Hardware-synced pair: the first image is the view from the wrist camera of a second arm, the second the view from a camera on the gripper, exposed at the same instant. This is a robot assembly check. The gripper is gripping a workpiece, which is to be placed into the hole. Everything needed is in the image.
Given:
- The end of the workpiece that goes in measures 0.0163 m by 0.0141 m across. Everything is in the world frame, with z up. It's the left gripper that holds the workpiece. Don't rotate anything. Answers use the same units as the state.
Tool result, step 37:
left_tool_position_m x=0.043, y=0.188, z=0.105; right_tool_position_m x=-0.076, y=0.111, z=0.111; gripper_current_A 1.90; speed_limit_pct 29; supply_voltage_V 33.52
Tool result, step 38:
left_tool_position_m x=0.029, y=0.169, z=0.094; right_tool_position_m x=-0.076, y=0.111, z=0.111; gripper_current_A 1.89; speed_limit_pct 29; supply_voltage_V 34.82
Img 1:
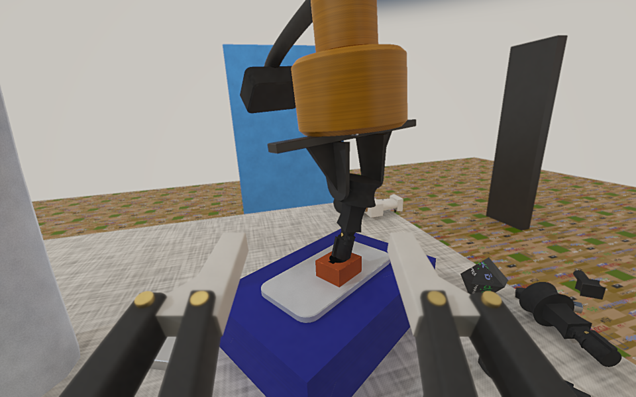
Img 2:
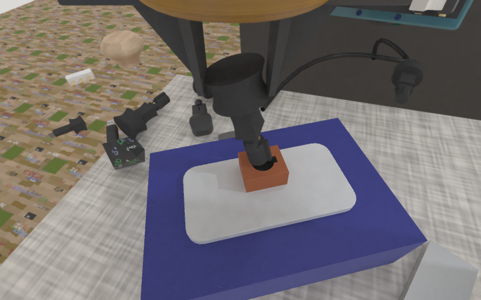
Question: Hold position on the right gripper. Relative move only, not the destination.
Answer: x=0.000, y=0.000, z=0.000

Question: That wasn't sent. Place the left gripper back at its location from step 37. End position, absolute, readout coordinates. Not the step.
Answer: x=0.043, y=0.188, z=0.105

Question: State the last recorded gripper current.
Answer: 1.89 A
